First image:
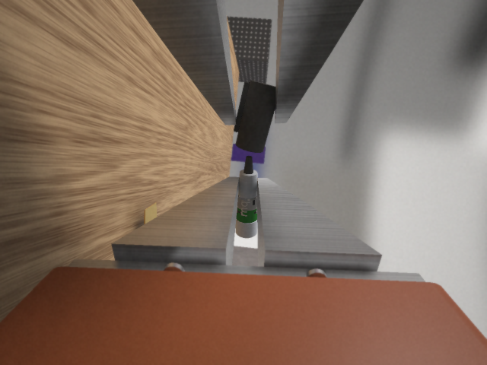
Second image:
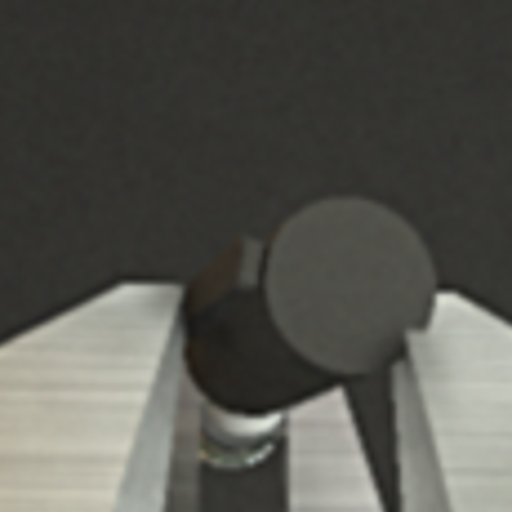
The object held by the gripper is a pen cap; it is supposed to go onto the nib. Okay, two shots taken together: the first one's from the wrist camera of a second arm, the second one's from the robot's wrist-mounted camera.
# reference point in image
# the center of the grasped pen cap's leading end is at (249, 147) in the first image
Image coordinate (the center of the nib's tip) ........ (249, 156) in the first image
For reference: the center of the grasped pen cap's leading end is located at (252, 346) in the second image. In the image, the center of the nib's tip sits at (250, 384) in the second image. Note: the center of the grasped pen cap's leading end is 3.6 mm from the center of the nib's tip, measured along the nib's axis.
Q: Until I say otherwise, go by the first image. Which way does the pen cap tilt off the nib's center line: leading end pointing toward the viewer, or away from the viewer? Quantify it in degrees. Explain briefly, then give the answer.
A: If it were straight, the pen cap would be seen about 73° from end-on
It's seen about 75° from end-on
Its rear end leans 75 - 73 = 2° away from the viewer, so its leading end points toward the viewer
So: toward, 2°

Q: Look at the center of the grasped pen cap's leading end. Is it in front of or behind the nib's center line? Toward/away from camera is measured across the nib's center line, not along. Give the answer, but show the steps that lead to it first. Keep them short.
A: Leading end at (249, 147), nib at (249, 156)
Gap along the axis ≈ 3.6 mm
Pushed straight on, it lands at (249, 154)
Its miss has a component of 2.2 px away from the viewer
Scale that way ≈ 0.62 px/mm
Offset = 2.2 / 0.62 = 3.5 mm
So: behind

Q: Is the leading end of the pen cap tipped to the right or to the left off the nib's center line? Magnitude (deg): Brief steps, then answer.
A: Leading end at (249, 147)
30 mm back along its center line: (264, 88)
If it were straight, that would be at (251, 86)
The difference has a component of 13.1 px to the right
At about 2.12 px/mm, that's 13.1 / 2.12 = 6.2 mm
Its rear end leans asin(6.2 / 30) = 12° that way, so its leading end points to the left
So: left, 12°
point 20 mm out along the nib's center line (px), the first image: (250, 117)
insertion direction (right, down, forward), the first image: [-0.03, 0.91, 0.42]
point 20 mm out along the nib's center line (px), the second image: (262, 361)
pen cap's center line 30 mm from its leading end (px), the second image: (345, 289)
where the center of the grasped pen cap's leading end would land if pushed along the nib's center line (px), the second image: (250, 350)
